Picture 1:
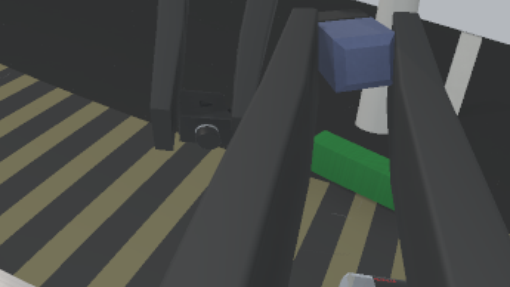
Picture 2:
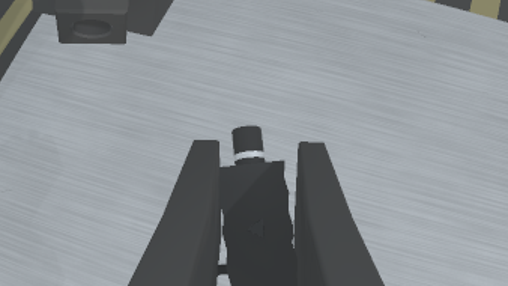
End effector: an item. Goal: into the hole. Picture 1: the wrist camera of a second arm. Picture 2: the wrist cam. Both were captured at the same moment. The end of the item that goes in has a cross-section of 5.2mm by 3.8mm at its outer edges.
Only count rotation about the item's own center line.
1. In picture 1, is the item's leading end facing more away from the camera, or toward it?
toward

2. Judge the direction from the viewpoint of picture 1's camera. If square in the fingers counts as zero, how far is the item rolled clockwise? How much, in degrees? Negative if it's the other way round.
0
